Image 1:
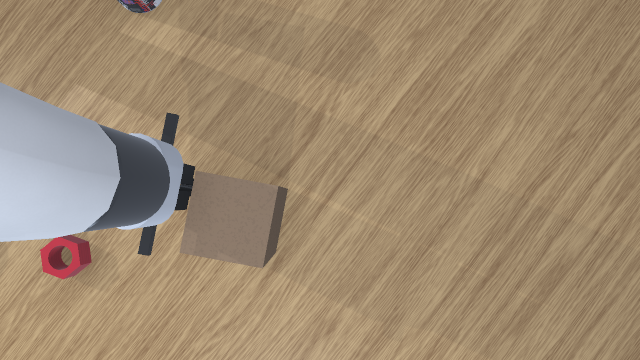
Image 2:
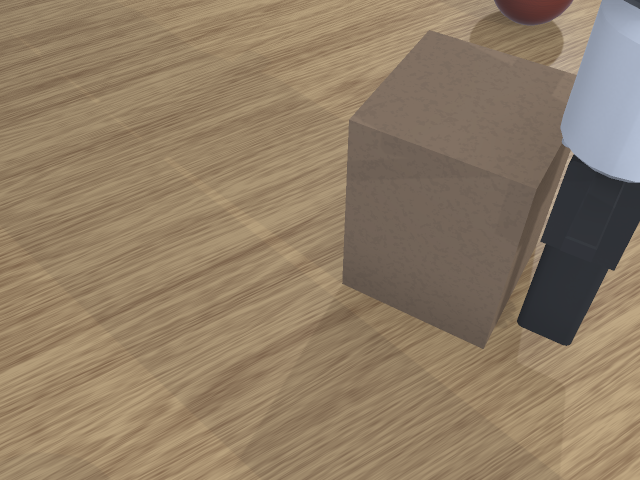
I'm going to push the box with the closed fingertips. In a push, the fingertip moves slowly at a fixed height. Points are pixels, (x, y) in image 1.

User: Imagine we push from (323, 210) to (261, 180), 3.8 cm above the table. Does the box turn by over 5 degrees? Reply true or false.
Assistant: true
